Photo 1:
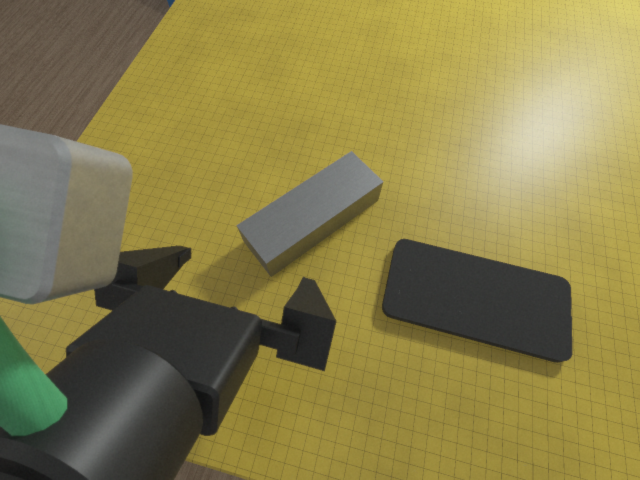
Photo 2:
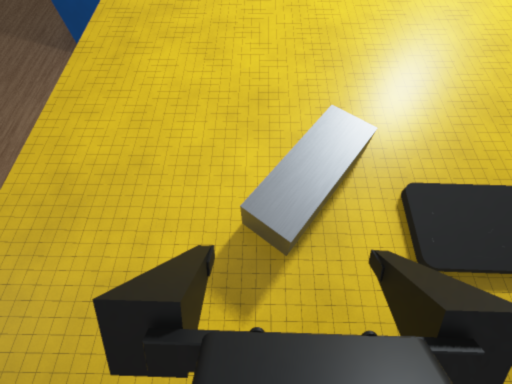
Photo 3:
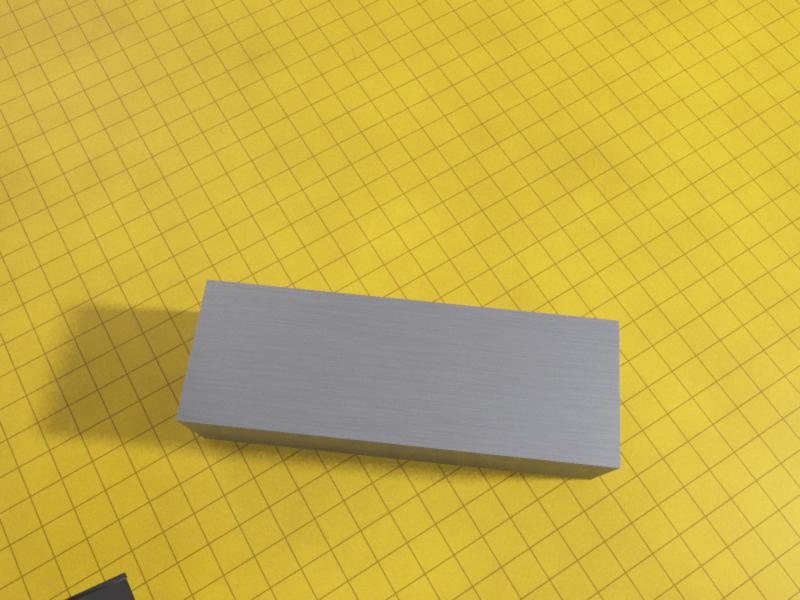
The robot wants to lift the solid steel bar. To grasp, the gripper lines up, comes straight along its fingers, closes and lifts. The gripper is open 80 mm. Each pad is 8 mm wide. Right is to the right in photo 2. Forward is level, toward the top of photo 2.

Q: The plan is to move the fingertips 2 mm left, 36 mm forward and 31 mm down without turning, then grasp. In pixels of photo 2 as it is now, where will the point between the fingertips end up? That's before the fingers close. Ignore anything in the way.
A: (280, 215)

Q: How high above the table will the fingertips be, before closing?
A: 34 mm

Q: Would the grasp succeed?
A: No
